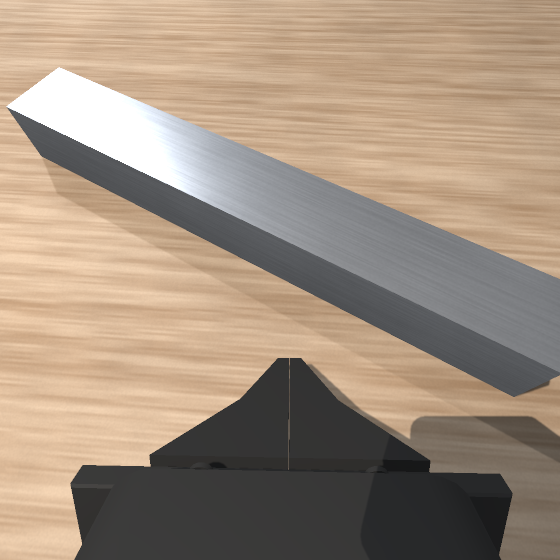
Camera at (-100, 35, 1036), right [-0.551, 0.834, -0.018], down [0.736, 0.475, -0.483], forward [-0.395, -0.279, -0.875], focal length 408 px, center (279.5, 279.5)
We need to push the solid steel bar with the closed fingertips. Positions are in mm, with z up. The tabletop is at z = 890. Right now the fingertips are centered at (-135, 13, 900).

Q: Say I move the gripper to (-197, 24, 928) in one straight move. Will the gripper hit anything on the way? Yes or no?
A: Yes

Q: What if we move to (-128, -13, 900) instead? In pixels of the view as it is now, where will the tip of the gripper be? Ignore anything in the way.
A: (216, 342)
